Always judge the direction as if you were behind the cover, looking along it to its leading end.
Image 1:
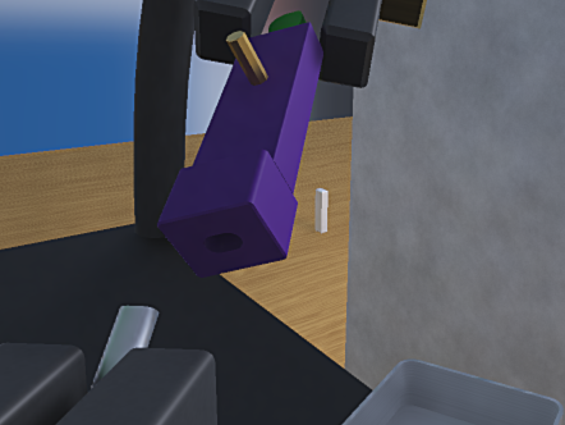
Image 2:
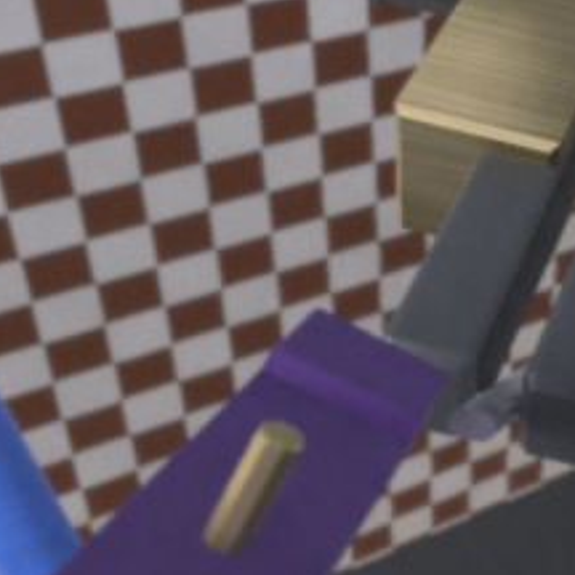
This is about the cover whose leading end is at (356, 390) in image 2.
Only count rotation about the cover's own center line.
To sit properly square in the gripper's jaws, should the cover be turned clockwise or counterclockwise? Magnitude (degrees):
counterclockwise, 27.9 degrees
